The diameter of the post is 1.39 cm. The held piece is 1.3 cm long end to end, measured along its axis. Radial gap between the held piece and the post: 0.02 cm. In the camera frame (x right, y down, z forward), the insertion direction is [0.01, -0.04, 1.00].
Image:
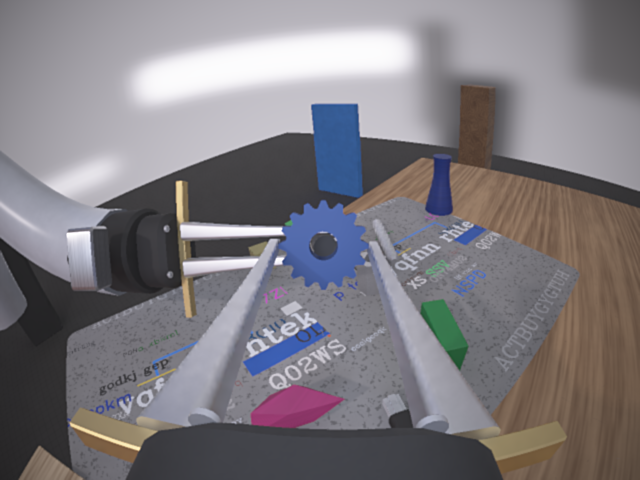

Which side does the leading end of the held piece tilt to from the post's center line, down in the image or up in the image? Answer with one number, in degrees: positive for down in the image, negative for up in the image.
-3
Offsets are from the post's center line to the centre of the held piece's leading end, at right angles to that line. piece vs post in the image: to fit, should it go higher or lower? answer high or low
low
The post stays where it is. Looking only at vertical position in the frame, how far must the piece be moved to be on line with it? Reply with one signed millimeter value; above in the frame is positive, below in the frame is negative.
-3 mm
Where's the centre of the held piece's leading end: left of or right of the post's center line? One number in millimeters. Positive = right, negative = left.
-1
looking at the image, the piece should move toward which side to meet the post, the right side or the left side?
the right side
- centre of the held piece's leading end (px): (323, 243)
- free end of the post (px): (325, 248)
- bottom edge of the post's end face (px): (325, 260)
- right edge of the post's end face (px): (338, 248)
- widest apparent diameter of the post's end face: 25 px
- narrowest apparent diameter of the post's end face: 25 px
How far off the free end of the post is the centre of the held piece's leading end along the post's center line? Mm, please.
Unclear when looking along the axis: probably 0 to 14 mm. A look from the side would help.
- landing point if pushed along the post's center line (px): (323, 242)
